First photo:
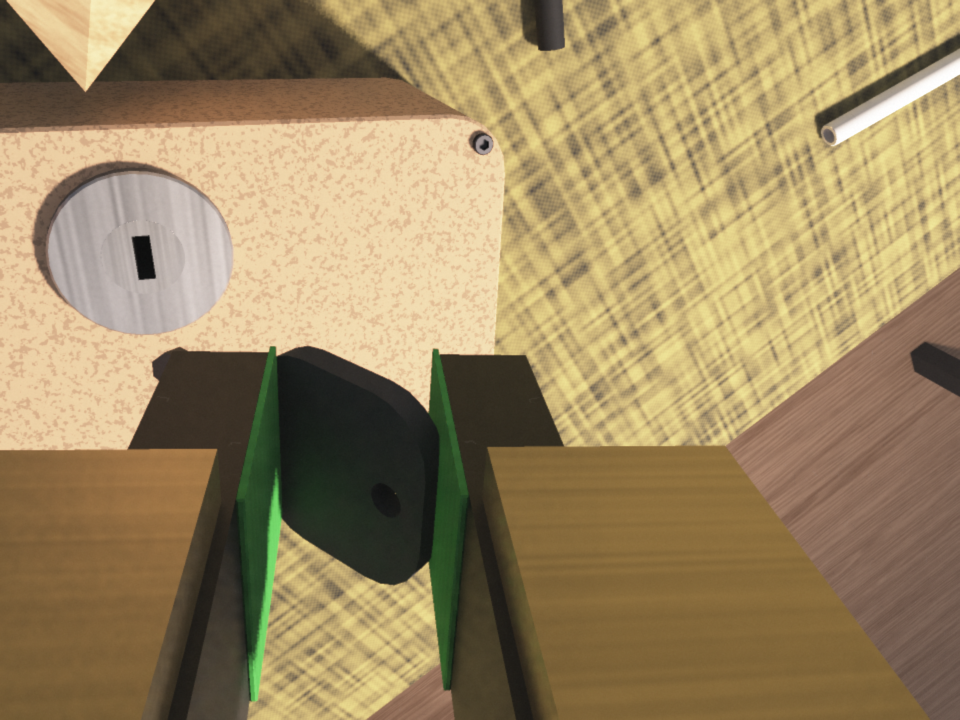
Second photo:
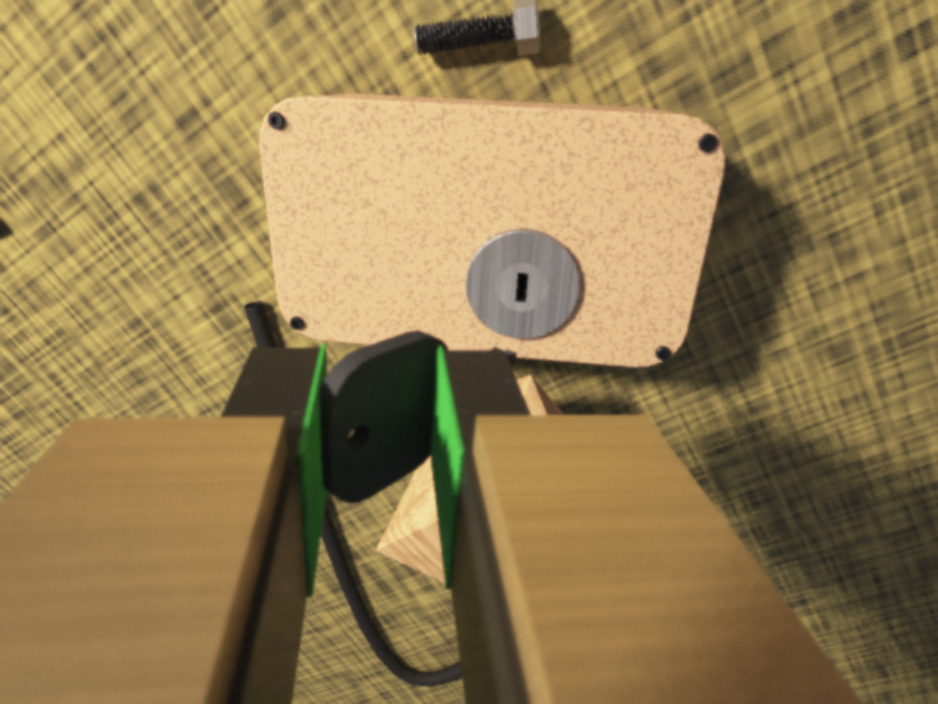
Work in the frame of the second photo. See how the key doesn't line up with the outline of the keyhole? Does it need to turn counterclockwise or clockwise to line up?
counterclockwise
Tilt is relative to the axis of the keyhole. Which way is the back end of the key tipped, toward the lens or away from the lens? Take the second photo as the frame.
Toward the lens
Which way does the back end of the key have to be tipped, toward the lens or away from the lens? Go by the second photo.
Away from the lens
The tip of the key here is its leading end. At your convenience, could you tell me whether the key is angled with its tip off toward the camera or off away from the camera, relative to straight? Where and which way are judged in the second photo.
Away
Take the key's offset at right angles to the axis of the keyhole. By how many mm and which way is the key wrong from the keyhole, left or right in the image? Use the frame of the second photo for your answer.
1 mm left
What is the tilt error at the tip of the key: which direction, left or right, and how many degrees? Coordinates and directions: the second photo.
Right, 33°
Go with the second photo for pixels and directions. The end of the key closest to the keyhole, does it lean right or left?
It leans right.
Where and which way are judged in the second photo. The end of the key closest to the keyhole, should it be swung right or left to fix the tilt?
It should be swung left.
